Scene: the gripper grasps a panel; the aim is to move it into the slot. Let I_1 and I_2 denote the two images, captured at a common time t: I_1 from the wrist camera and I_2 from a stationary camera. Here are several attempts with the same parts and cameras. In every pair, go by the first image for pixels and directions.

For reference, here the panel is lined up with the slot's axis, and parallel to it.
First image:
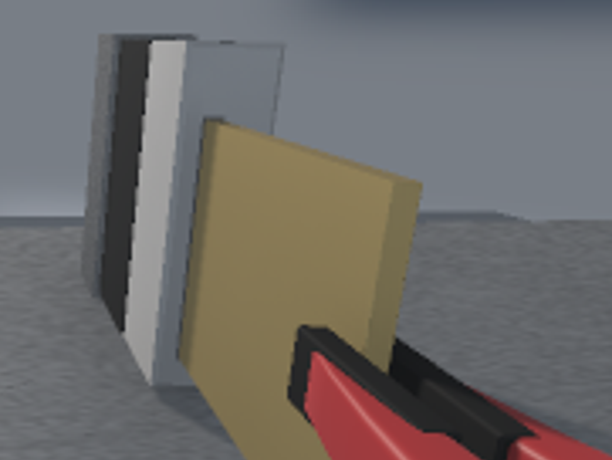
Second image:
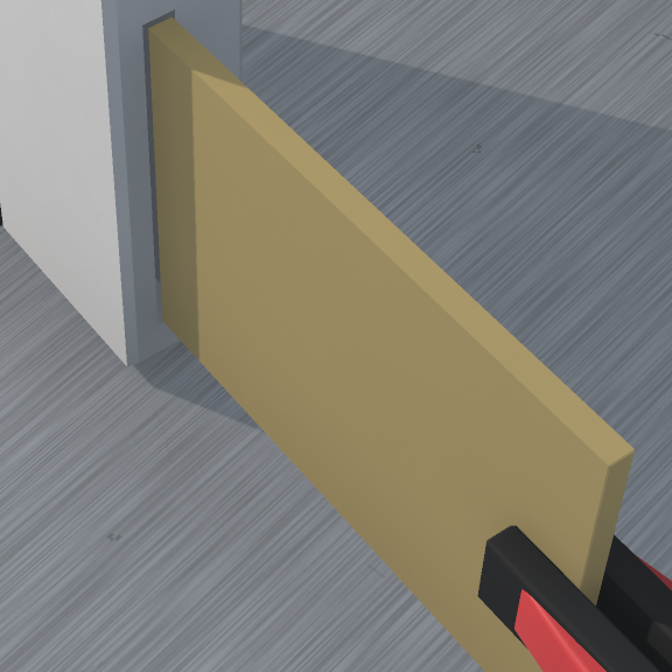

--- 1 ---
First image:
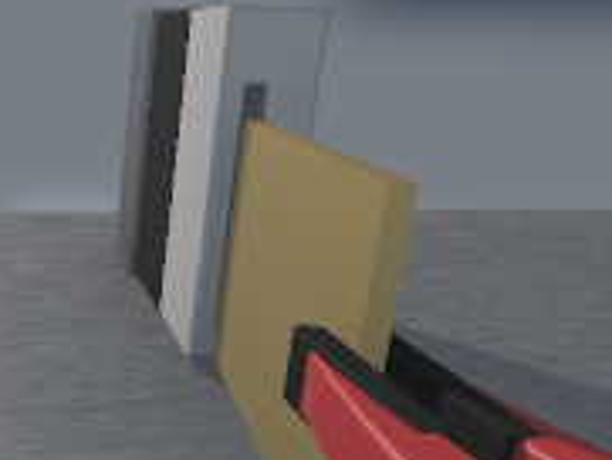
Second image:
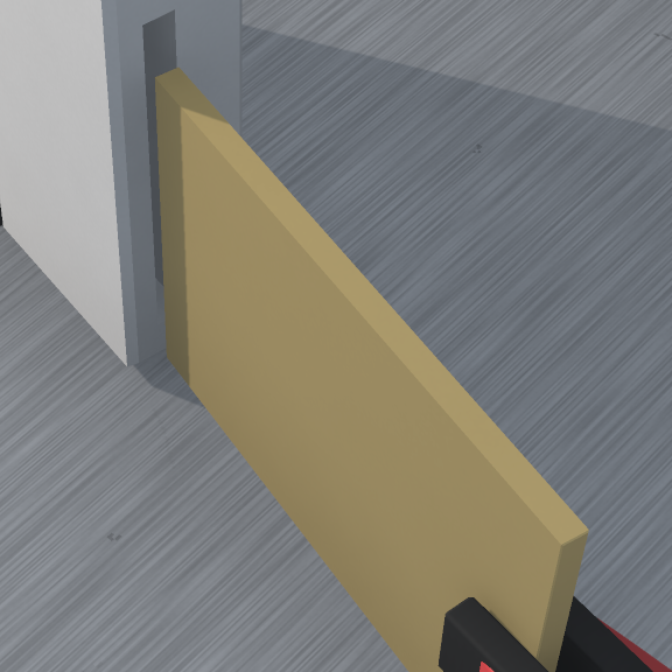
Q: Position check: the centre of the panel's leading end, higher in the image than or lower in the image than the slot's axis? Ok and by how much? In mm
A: 8.3 mm lower

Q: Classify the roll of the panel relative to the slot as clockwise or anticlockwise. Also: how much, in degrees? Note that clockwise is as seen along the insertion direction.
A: 0°

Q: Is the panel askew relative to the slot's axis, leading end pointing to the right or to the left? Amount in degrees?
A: 4° right

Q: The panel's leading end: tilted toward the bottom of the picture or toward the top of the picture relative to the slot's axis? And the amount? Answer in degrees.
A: 0°

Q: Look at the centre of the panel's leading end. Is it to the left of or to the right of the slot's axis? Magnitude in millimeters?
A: 0.5 mm left

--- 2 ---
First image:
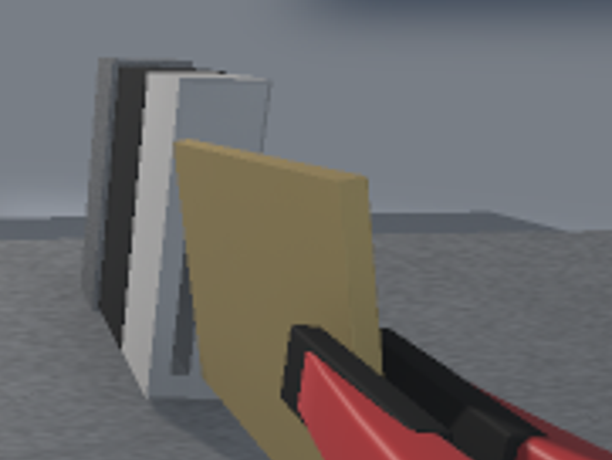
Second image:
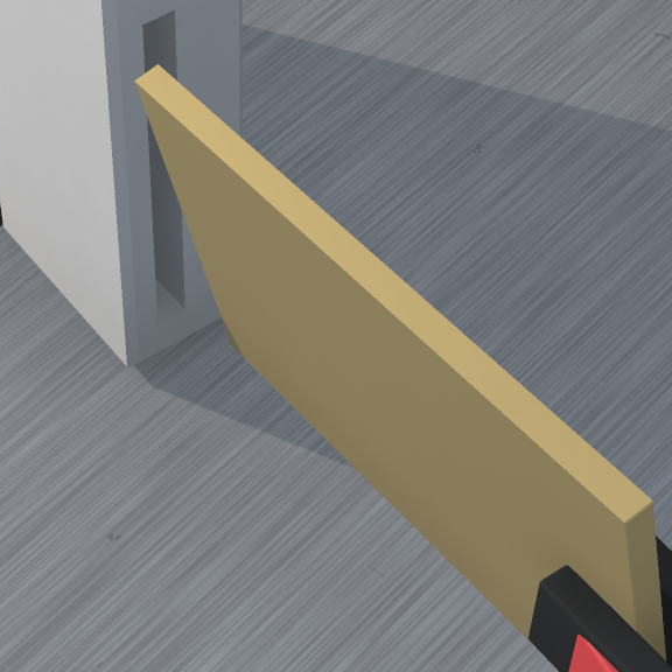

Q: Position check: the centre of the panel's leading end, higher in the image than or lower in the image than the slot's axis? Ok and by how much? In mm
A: 4.8 mm higher

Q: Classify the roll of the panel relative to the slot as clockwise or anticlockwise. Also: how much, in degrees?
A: 12° anticlockwise

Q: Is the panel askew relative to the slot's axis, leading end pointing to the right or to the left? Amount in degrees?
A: 0°

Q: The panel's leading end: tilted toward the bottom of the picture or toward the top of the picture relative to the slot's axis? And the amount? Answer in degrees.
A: 3° down

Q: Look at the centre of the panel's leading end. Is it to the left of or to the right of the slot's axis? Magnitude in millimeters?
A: 3.0 mm left

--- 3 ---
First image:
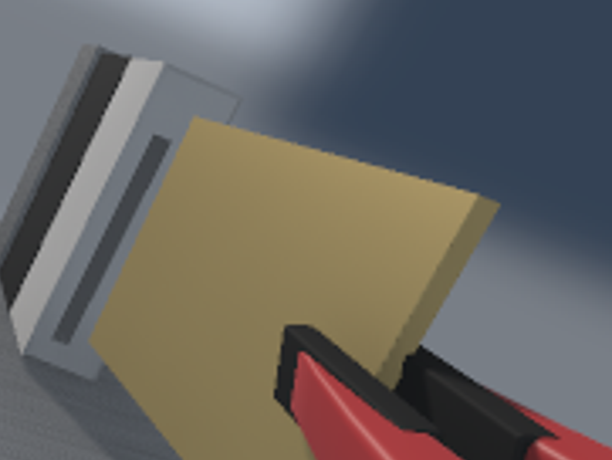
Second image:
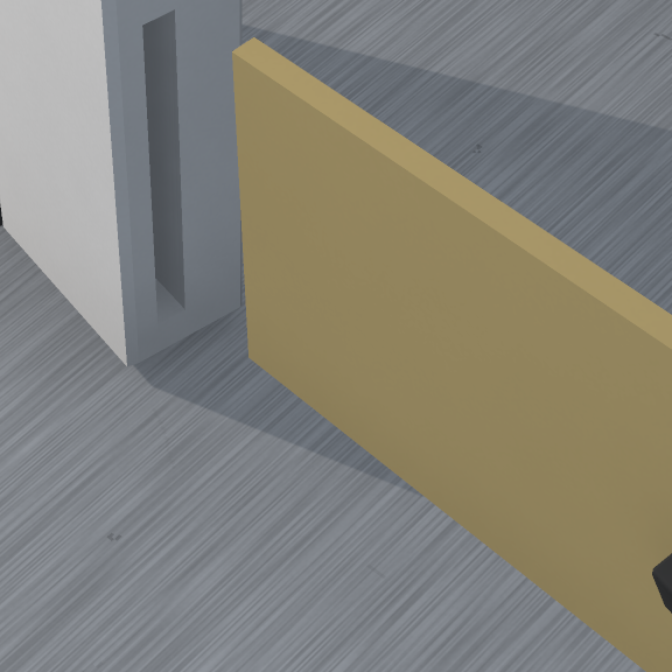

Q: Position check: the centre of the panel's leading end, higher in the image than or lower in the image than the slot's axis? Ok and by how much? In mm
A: 7.6 mm higher

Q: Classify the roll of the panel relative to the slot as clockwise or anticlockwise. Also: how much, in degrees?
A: 1° anticlockwise

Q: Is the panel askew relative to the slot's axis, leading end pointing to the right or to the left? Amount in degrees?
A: 7° left

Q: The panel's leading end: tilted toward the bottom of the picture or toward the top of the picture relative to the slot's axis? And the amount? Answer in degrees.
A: 1° up

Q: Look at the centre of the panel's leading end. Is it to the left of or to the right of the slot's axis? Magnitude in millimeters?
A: 5.3 mm right
